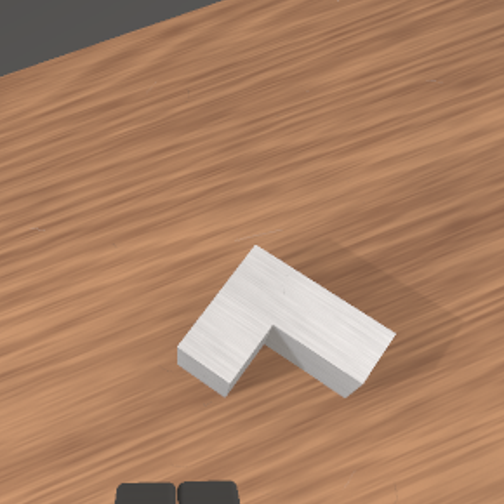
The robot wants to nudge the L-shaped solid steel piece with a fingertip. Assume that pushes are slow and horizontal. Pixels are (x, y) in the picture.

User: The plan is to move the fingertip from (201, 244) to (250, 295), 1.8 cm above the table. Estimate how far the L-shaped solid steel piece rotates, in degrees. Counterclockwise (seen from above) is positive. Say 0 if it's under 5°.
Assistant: 0
